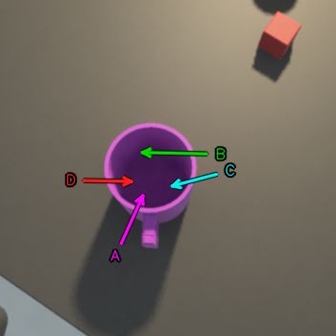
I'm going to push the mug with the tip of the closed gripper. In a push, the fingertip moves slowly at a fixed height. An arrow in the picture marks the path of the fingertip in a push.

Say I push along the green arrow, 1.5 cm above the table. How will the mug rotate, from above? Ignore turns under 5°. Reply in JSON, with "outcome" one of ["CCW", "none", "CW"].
{"outcome": "CCW"}

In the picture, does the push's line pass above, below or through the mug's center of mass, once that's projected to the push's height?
Above it

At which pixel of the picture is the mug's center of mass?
[153, 185]

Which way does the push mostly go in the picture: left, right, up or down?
left

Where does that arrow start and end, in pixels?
From [206, 153] to [142, 152]
